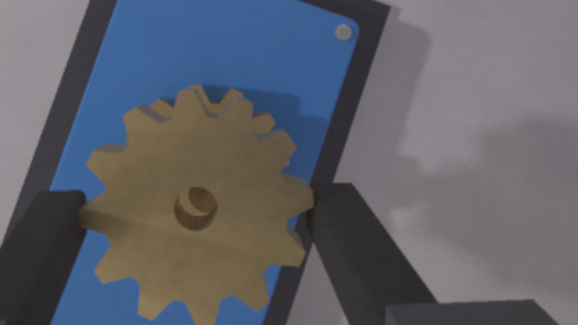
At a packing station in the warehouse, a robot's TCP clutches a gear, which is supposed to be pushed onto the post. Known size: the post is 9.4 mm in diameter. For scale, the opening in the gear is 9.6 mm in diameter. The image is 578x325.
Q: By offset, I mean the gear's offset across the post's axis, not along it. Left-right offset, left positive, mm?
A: 2.2 mm
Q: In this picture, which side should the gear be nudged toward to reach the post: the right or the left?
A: It should be nudged toward the right.
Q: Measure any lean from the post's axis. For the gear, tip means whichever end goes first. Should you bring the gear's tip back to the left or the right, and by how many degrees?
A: The left, 3°
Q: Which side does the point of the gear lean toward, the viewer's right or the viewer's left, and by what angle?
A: The viewer's right, 3°
